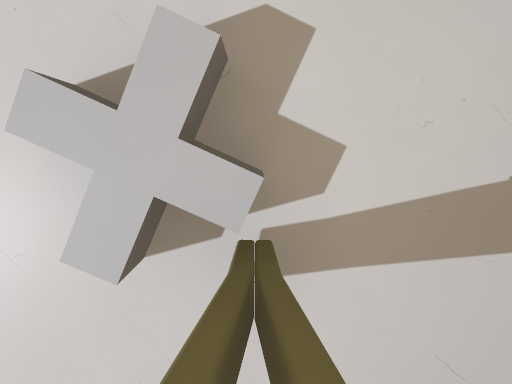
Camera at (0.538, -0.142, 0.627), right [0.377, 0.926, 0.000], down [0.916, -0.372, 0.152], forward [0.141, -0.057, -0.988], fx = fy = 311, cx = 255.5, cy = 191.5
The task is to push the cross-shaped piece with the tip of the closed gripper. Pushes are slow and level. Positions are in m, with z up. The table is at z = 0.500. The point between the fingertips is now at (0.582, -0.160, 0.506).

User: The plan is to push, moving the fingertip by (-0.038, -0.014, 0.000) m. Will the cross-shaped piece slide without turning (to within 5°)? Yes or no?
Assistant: No
